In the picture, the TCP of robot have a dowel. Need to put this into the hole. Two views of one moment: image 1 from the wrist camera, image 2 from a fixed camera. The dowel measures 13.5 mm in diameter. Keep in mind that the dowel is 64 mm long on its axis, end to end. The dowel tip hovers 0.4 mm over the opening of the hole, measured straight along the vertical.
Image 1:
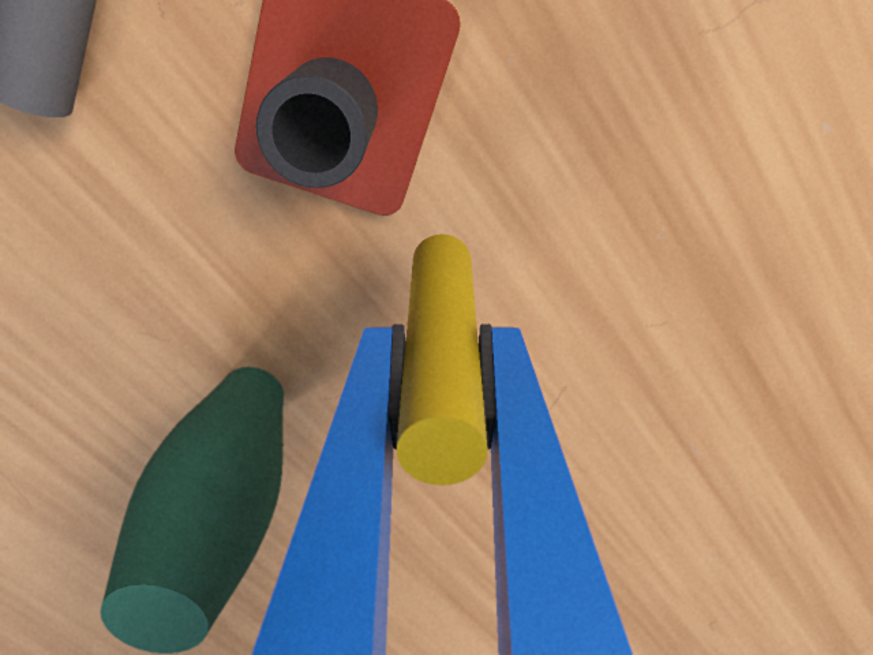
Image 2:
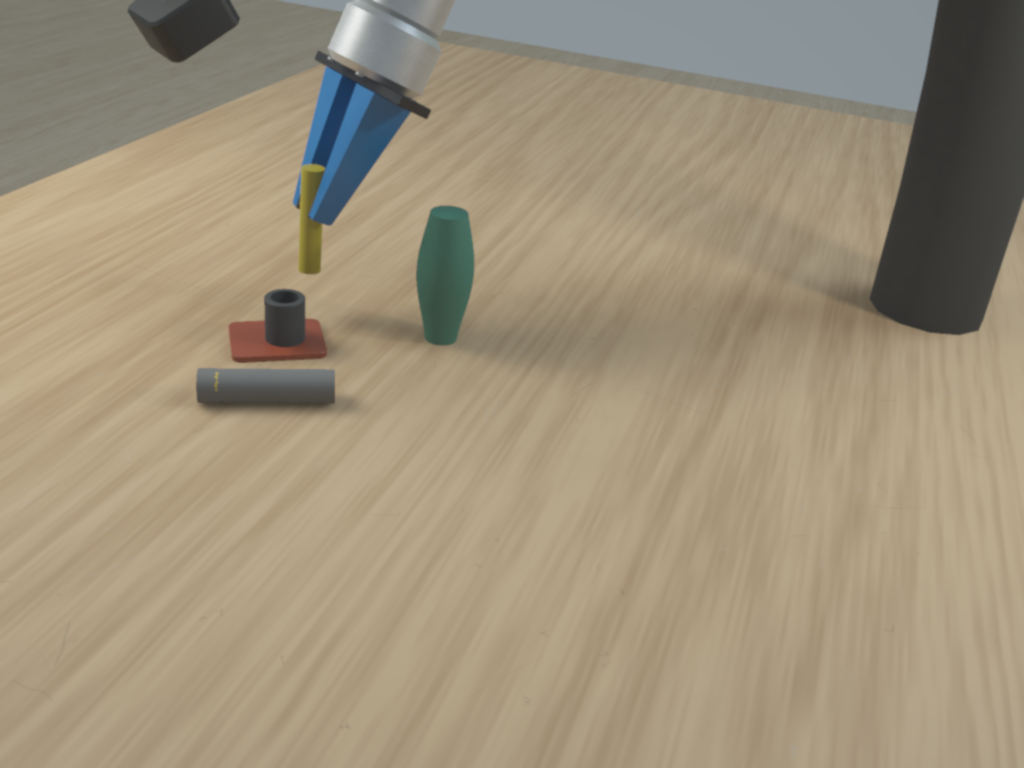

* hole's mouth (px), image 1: [311, 134]
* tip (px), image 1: [441, 261]
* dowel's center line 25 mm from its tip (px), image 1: [442, 316]
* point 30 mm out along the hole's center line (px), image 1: [281, 176]
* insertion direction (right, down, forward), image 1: [0.01, -0.50, 0.87]
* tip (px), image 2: [309, 270]
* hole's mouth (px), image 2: [284, 297]
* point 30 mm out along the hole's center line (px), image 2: [284, 248]
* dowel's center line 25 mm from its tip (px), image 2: [310, 231]
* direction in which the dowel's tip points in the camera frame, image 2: [-0.12, 0.87, 0.48]
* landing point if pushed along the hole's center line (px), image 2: [309, 270]
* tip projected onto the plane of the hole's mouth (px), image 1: [441, 260]

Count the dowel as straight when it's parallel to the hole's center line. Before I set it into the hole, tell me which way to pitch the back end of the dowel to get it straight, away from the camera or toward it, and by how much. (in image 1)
Toward the camera by 2°

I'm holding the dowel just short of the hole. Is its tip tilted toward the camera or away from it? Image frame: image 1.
Toward the camera.

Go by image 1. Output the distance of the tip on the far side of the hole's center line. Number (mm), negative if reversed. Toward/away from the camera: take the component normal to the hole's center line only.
19.9

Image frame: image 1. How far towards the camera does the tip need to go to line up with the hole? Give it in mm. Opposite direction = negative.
19.9

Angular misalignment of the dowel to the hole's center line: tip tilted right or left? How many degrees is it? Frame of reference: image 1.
1° left

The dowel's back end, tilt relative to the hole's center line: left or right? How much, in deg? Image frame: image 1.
1° right

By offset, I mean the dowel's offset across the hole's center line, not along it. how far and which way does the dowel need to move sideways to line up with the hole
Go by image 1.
34.3 mm left

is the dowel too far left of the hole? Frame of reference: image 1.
no

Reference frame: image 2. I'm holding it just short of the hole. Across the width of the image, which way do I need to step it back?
To the left.

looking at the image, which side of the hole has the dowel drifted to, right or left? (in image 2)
right
